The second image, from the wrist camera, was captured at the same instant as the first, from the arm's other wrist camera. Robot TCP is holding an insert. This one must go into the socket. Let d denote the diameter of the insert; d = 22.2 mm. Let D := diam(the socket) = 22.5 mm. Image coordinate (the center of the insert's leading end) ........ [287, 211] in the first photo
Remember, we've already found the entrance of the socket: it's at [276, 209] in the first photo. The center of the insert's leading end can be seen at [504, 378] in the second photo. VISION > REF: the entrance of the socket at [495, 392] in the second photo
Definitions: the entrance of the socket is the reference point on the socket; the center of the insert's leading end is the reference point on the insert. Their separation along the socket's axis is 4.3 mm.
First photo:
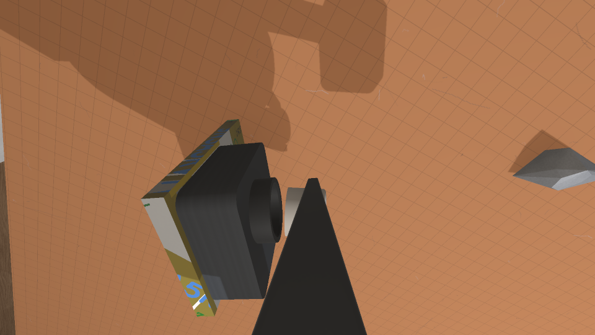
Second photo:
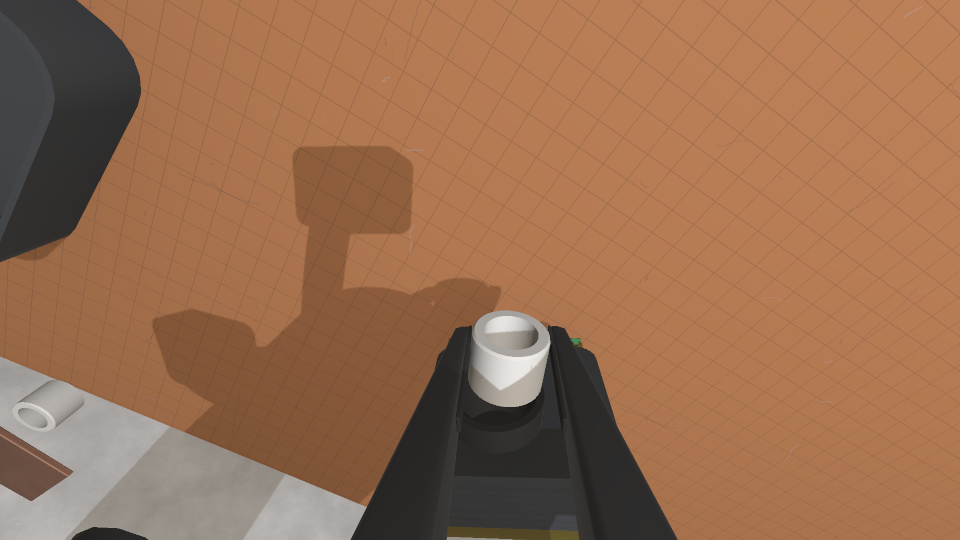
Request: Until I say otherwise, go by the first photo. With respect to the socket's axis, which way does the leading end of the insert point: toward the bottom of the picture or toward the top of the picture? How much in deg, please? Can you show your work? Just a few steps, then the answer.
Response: Leading end at [287, 211]
10 mm back along its center line: [308, 212]
If it were straight, that would be at [308, 210]
The difference has a component of 2.4 px toward the bottom of the picture
At about 2.23 px/mm, that's 2.4 / 2.23 = 1.1 mm
Its back end leans asin(1.1 / 10) = 6° that way, so its leading end points toward the top of the picture
Final answer: Up, 6 degrees
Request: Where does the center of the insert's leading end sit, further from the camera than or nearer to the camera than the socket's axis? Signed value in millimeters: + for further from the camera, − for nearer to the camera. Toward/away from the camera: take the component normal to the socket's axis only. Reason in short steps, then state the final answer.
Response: The first photo: leading end at [287, 211], socket at [276, 209]
The second photo: leading end at [504, 378], socket at [495, 392]
Let g be the gap along the axis, d the offset away from the first photo's camera, and s the offset downward in the first photo
s ≈ 1.3 mm
In the first photo it looks 4.8 mm out along the axis: 0.98 g + 0.2 d = 4.8
In the second photo it looks 2.8 mm across the axis (right is positive): 0.64 d + 0.77 s = 2.8
Solving: g = 4.3 mm, d = 2.8 mm
Final answer: 2.8
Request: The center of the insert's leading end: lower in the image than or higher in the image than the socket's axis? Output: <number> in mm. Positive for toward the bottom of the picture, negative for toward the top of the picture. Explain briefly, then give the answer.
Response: Leading end at [287, 211], socket at [276, 209]
Gap along the axis ≈ 4.3 mm
Pushed straight in, it lands at [278, 211]
Its miss has a component of 2.9 px toward the bottom of the picture
Scale that way ≈ 2.22 px/mm
Offset = 2.9 / 2.22 = 1.3 mm
Final answer: 1.3
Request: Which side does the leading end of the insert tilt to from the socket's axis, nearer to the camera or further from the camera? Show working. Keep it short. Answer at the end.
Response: If it were straight, the insert would be seen about 81° from end-on
It's seen about 85° from end-on
Its back end leans 85 - 81 = 4° further from the camera, so its leading end points nearer to the camera
Final answer: Nearer
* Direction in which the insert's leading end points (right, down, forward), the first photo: [-1.00, -0.04, 0.06]
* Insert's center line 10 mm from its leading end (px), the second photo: [508, 352]
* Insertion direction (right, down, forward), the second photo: [0.04, 0.90, 0.44]
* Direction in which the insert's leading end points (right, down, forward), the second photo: [-0.08, 0.88, 0.46]
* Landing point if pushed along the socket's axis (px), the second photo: [504, 388]
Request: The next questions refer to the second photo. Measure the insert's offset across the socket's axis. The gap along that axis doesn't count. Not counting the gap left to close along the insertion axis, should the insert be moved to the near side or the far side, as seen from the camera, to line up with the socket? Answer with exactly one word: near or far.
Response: near
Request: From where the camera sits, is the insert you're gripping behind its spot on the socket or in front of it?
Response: Behind
